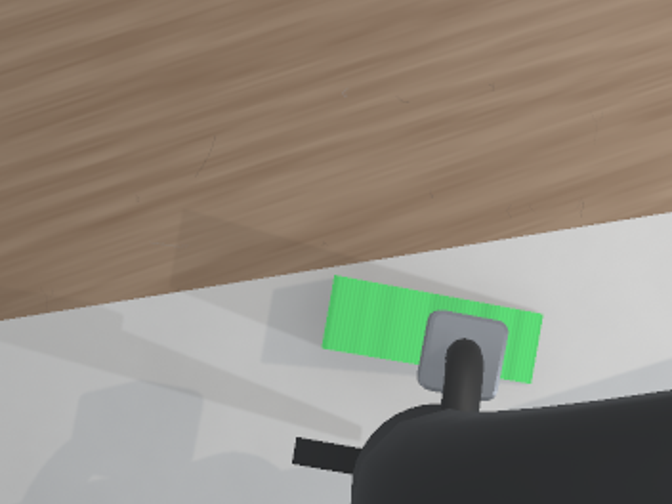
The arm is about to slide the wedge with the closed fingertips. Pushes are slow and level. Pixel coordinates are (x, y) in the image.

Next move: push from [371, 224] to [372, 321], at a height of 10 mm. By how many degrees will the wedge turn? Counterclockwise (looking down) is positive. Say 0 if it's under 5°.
14
